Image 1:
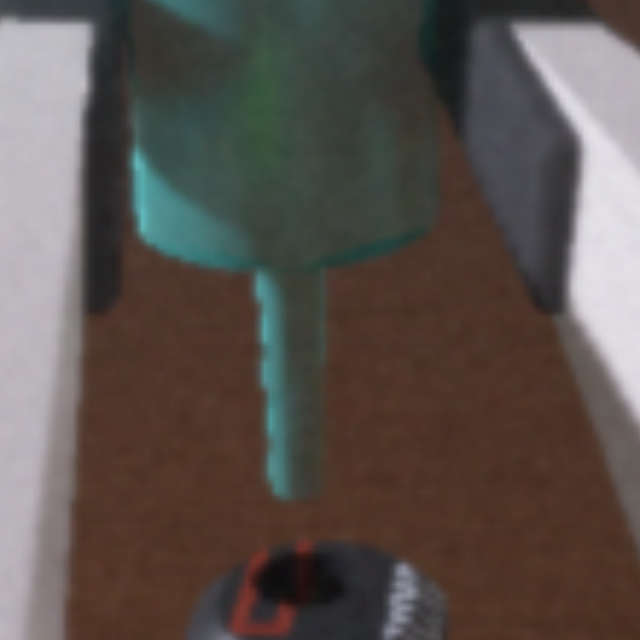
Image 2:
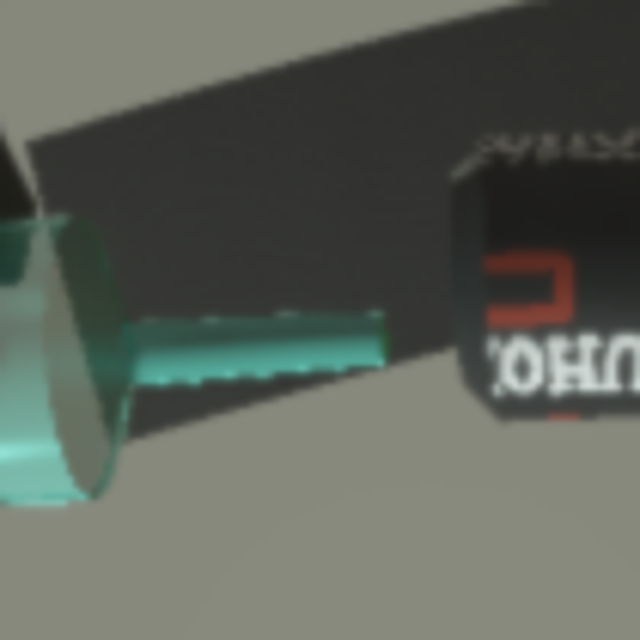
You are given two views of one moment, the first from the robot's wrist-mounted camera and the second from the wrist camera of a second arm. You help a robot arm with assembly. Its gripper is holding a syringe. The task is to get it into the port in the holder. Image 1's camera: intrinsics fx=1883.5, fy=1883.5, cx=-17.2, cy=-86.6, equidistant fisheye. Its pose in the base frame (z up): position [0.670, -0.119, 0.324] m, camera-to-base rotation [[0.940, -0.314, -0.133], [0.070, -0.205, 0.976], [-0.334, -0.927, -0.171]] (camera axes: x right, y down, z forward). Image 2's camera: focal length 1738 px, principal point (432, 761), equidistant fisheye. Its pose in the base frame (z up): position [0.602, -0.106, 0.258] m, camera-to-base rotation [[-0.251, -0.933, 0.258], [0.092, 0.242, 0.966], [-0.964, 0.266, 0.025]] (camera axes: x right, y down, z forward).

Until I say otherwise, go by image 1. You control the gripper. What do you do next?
Shift the syringe 3.2 mm closer to the camera. Then push it straight in.

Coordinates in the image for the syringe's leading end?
(297, 487)

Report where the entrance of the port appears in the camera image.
(304, 578)

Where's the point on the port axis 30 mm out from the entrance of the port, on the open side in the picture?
(292, 190)

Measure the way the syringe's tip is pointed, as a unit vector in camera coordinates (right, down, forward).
[0.09, 0.98, 0.19]

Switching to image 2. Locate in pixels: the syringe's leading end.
(382, 338)

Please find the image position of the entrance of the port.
(463, 310)

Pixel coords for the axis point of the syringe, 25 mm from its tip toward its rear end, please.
(38, 361)

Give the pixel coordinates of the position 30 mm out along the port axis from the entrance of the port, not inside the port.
(35, 338)

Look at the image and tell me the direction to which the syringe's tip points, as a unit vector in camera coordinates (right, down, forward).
[1.00, -0.02, -0.10]

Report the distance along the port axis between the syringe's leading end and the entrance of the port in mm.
5.8 mm

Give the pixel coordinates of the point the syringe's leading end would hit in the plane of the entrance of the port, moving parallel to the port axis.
(466, 334)

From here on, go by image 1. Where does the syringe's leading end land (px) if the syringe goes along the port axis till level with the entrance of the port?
(299, 556)
